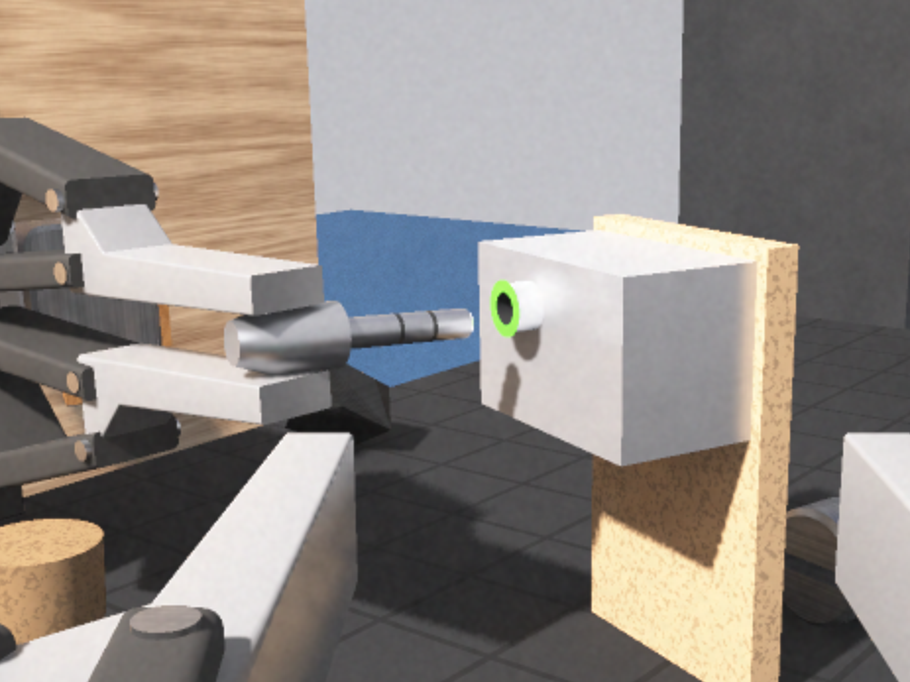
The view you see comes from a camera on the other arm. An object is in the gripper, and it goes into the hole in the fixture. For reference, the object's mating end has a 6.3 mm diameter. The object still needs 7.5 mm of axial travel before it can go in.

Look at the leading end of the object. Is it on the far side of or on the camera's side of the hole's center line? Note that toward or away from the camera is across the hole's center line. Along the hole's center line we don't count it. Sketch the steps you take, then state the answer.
Leading end at (468, 322), hole at (504, 308)
Gap along the axis ≈ 7.5 mm
Pushed straight in, it lands at (499, 318)
Its miss has a component of 6.3 px away from the camera
Scale that way ≈ 2.32 px/mm
Offset = 6.3 / 2.32 = 2.7 mm
=> far side
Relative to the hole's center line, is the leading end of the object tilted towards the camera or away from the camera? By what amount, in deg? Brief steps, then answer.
If it were straight, the object would be seen about 62° from end-on
It's seen about 60° from end-on
Its rear end leans 62 - 60 = 2° towards the camera, so its leading end points away from the camera
=> away, 2 deg
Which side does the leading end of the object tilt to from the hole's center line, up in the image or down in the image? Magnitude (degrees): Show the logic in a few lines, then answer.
Leading end at (468, 322)
50 mm back along its center line: (239, 342)
If it were straight, that would be at (238, 352)
The difference has a component of 9.5 px up in the image
At about 5.28 px/mm, that's 9.5 / 5.28 = 1.8 mm
Its rear end leans asin(1.8 / 50) = 2° that way, so its leading end points down in the image
=> down, 2 deg
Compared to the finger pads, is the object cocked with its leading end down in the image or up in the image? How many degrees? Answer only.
down, 2 deg
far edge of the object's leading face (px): (463, 323)
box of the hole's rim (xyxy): [496, 291, 513, 325]
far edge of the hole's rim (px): (496, 309)
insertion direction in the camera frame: [0.86, -0.15, 0.49]
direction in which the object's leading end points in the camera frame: [0.85, -0.11, 0.52]
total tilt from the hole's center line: 3 deg
